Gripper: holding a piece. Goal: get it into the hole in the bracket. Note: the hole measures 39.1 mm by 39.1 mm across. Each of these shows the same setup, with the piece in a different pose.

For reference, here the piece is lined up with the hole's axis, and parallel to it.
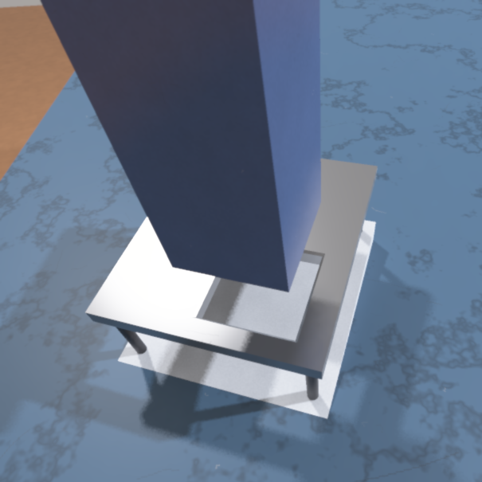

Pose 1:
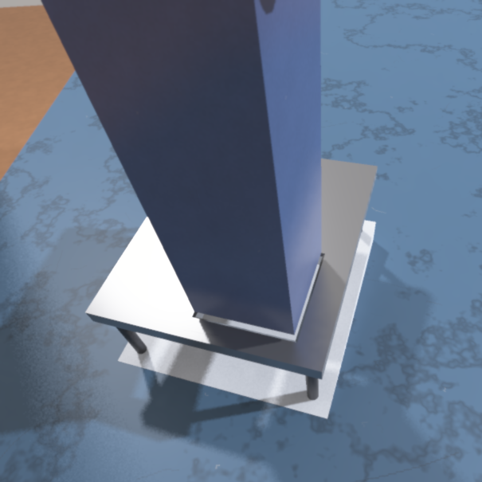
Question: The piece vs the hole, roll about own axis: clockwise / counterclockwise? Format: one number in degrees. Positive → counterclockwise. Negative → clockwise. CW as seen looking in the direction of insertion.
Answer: 0.0

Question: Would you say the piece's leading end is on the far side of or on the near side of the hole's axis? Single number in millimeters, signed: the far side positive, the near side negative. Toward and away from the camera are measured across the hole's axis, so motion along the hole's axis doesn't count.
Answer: -0.1

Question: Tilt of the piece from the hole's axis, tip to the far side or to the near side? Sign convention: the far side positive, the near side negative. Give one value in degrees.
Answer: 0.0

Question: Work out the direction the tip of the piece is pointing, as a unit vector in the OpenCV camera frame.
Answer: [0.07, 0.56, 0.82]
